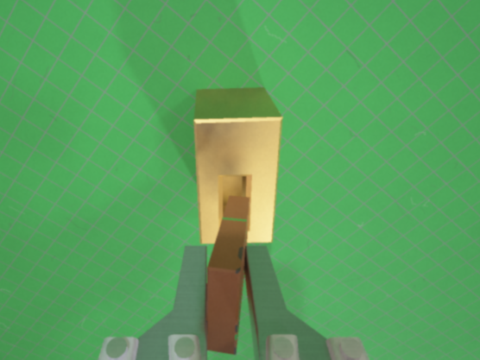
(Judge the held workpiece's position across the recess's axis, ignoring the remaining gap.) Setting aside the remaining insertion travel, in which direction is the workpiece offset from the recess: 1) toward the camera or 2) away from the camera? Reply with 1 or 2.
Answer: 1

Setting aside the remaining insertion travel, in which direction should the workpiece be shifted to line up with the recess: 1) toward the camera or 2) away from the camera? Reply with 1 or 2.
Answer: 2

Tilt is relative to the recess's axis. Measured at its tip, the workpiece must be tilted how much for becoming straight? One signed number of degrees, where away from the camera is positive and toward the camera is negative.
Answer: -15°

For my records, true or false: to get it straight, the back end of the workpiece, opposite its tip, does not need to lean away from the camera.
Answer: False

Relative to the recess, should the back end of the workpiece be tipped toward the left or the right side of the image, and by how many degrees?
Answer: Toward the right side, 8 degrees
